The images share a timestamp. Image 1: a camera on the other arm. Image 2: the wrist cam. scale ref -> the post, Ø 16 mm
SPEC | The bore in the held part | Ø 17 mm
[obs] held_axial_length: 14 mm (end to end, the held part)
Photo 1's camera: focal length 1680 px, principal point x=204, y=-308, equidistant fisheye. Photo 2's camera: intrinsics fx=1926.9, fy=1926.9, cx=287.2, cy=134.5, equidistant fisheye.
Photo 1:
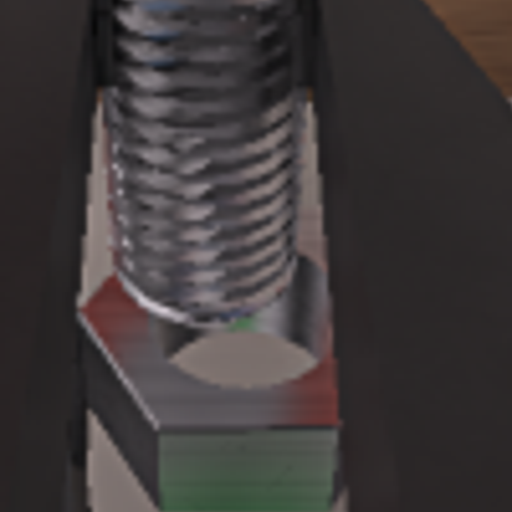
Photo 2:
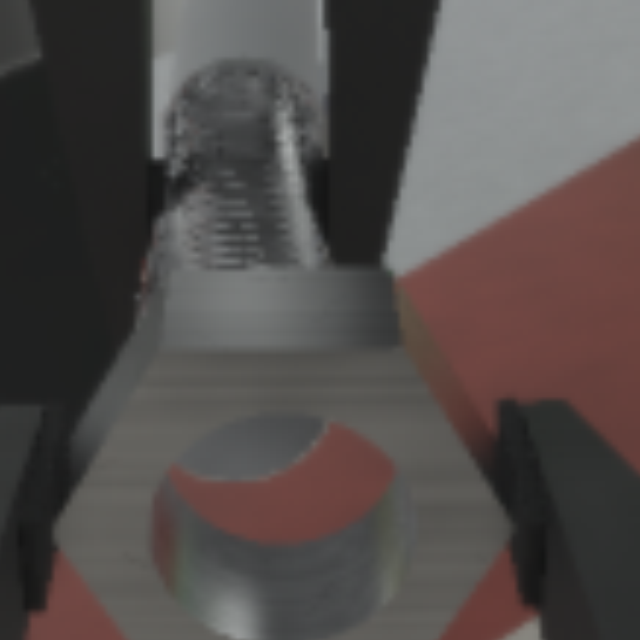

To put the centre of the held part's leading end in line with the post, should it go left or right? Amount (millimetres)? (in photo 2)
4 mm left

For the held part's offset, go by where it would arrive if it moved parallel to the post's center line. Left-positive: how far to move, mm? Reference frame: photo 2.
4 mm
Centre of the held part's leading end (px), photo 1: x=245, y=311
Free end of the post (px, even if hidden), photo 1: x=204, y=258
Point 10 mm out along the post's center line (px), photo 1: x=204, y=330
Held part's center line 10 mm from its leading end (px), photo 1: x=243, y=378
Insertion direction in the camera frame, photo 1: [0.00, -0.87, -0.50]
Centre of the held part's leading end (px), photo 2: x=281, y=437
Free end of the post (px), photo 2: x=232, y=392
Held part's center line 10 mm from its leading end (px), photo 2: x=282, y=506
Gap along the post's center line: 7 mm
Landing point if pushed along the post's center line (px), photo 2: x=281, y=392
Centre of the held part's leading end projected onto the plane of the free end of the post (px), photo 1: x=246, y=257
